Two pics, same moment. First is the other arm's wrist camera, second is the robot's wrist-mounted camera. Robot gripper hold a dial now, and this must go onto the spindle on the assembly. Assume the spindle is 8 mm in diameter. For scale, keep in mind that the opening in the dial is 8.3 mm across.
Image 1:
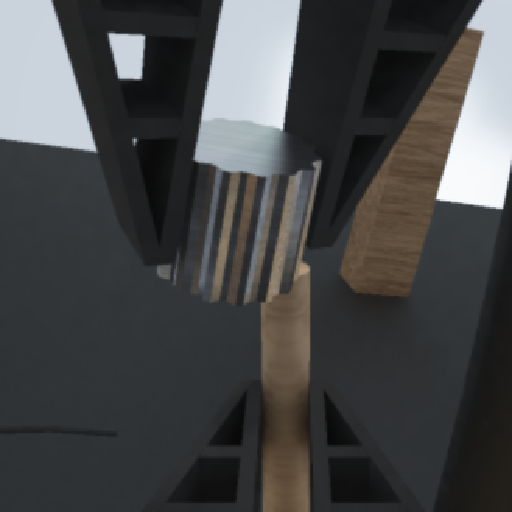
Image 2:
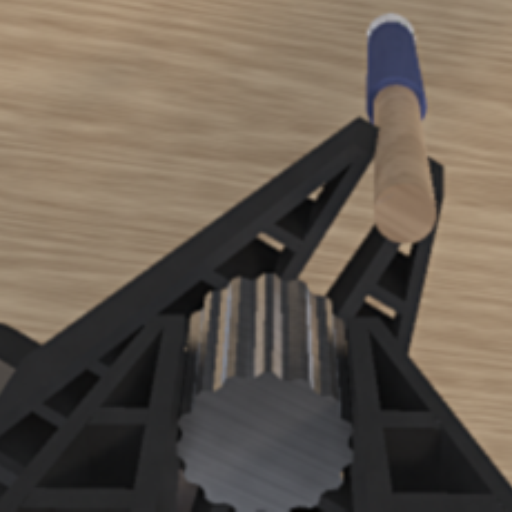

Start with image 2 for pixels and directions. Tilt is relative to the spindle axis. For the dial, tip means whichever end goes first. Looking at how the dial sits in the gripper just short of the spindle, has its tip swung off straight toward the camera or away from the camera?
Its tip has swung 11.2° toward the camera.
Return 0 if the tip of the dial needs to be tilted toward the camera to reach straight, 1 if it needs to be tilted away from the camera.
1
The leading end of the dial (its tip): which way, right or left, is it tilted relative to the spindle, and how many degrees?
Left, 5.8°
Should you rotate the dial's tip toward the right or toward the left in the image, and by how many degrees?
Toward the right, 5.8°
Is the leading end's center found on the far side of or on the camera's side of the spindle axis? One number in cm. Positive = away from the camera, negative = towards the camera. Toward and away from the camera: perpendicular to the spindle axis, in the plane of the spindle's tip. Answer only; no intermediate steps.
+1.5
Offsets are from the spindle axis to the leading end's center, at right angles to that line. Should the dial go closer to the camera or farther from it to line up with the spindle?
Closer
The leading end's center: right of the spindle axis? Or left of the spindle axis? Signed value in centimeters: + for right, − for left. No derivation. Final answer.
-1.6
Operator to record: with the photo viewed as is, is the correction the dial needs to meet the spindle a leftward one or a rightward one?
Rightward
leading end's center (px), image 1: (226, 264)
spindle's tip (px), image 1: (285, 268)
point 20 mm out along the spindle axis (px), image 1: (285, 149)
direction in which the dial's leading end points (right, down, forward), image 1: [-0.18, 0.93, 0.33]
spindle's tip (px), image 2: (404, 213)
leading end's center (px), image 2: (266, 340)
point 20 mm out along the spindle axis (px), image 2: (410, 278)
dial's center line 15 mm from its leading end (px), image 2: (264, 429)
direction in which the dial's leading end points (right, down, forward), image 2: [0.02, -0.33, 0.94]
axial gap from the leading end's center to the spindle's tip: 0.9 cm
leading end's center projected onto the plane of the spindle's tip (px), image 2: (273, 309)
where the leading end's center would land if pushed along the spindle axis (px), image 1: (227, 324)
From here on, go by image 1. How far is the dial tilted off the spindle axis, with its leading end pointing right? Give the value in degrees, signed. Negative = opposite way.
-9.7
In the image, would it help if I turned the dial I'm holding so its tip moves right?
Yes
